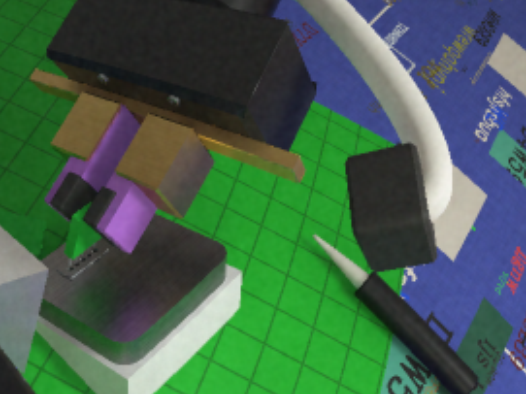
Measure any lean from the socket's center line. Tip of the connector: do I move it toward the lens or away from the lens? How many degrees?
Toward the lens, 17°

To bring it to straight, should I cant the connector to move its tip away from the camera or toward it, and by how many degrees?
Tip toward the camera, 17°

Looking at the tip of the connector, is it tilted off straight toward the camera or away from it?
Away

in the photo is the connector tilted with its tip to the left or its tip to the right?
left

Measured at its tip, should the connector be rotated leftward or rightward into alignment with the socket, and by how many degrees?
Rightward, 13°

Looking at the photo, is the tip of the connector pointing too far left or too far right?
It's pointing too far left.
